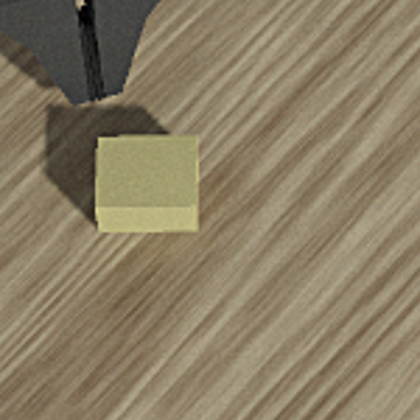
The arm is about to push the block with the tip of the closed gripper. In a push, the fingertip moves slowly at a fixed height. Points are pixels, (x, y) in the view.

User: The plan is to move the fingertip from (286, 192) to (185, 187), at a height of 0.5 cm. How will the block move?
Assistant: It slides along with almost no turn.
